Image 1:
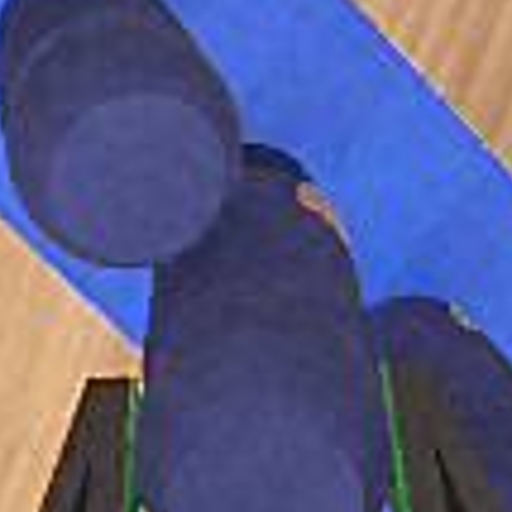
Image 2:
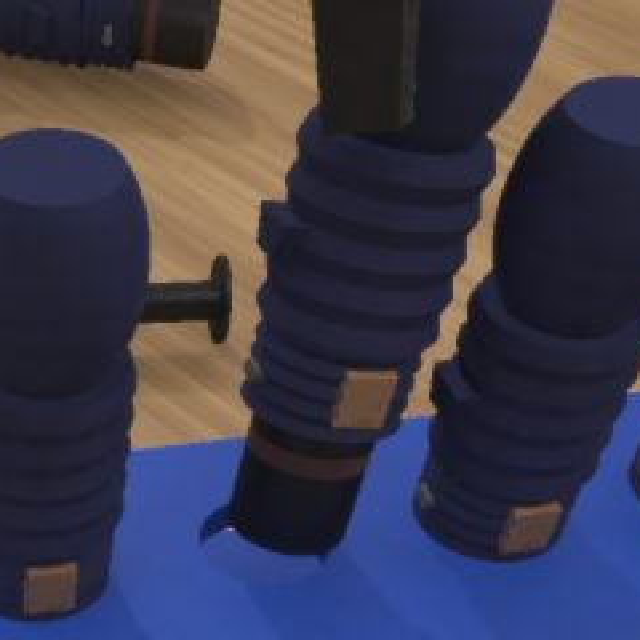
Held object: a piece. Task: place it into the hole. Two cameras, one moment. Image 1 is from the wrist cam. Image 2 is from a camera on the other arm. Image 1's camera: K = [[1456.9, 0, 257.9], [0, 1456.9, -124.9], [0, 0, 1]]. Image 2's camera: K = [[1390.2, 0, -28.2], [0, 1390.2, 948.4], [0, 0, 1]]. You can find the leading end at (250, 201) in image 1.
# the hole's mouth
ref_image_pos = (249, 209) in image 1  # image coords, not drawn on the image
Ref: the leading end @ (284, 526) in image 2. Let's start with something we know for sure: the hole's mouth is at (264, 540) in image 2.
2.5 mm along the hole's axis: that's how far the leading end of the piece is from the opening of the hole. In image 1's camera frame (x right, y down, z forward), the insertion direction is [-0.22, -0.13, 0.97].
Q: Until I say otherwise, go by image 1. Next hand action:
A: Tilt the piece's tail end 12 degrees to the right, pivoting on its leading end. Shift the piece 0.0018 m toward the bottom of the picture. Then guide it straight in.
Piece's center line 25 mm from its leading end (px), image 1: (255, 301)
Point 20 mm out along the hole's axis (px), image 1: (295, 284)
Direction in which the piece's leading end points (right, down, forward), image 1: [-0.02, -0.13, 0.99]
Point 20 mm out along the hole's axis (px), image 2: (298, 382)
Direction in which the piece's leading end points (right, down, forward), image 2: [-0.11, 0.69, 0.72]
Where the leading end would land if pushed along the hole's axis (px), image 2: (280, 544)
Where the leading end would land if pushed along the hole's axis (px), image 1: (245, 193)
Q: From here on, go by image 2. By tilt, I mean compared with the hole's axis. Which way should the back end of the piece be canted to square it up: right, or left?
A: It should be canted left.
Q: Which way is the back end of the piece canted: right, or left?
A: It's canted right.
